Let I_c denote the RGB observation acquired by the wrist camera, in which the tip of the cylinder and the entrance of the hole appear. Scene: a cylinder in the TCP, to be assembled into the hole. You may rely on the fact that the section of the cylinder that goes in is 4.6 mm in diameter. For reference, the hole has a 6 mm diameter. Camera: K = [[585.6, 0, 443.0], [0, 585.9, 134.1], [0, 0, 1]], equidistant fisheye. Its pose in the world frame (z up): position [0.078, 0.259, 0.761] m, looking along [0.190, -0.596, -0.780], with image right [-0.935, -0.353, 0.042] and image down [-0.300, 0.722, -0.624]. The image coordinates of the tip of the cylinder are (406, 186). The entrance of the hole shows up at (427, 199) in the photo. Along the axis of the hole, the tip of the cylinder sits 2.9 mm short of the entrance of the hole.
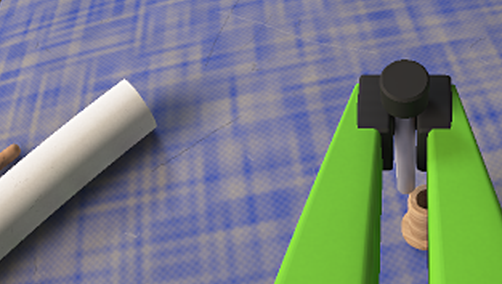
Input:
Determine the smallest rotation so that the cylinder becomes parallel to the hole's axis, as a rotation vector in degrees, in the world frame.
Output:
[11, 5, 0]

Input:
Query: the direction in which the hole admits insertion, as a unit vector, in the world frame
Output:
[0.00, 0.00, -1.00]

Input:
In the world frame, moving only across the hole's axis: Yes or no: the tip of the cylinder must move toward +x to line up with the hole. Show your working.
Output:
Move to the right ≈ 5.4 mm, along [-0.93, -0.37, 0.00]
Move away from the viewer ≈ -1.8 mm, along [0.37, -0.93, 0.00]
x: 5.4 × -0.93 + -1.8 × 0.37 = -5.7 mm
Answer: no

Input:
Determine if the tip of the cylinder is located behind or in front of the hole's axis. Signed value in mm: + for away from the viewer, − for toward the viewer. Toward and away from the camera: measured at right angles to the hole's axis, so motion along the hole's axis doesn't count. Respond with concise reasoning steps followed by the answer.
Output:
Leading end at (406, 186), hole at (427, 199)
Gap along the axis ≈ 2.9 mm
Pushed straight in, it lands at (406, 193)
Its miss has a component of 5.8 px away from the viewer
Scale that way ≈ 3.28 px/mm
Offset = 5.8 / 3.28 = 1.8 mm
Answer: +1.8

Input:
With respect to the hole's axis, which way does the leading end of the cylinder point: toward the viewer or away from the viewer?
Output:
away

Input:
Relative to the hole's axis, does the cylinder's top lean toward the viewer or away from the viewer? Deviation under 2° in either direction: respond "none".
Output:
toward

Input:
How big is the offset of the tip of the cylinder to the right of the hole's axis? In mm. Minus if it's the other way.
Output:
-5.4

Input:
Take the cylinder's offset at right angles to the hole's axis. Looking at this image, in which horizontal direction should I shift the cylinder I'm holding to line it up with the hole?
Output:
To the right.

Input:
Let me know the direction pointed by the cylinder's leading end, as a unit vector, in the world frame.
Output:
[0.08, -0.19, -0.98]

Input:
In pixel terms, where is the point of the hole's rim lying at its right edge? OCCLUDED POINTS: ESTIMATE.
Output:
(439, 199)

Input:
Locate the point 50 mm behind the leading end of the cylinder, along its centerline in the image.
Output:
(404, 82)

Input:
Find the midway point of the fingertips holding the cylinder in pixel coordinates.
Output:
(405, 95)

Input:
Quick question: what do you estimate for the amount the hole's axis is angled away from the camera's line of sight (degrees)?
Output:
32°

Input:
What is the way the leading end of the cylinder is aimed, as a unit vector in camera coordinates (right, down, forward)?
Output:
[-0.05, 0.45, 0.89]

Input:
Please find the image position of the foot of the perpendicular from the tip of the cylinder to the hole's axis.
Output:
(427, 192)

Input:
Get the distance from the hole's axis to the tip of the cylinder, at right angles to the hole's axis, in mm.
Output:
5.7 mm
